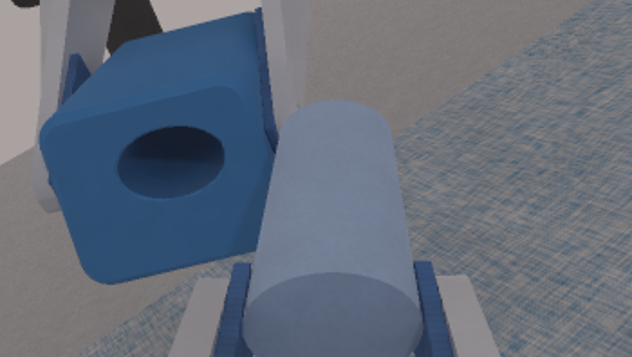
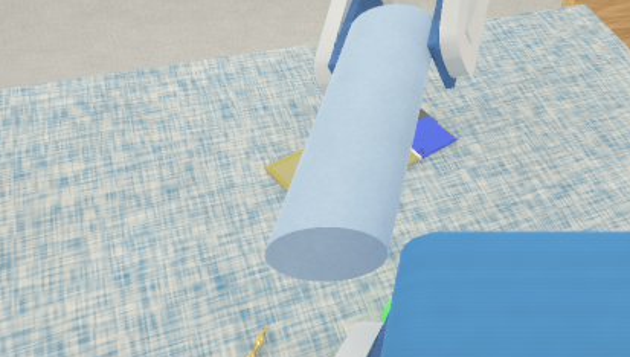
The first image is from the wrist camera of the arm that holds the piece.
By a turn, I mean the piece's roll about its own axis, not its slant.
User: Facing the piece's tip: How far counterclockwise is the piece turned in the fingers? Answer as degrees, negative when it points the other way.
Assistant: 0

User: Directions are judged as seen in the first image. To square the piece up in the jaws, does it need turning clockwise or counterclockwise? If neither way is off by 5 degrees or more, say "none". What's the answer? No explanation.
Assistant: none

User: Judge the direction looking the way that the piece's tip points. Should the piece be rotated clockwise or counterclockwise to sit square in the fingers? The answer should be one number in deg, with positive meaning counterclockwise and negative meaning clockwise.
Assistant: 0
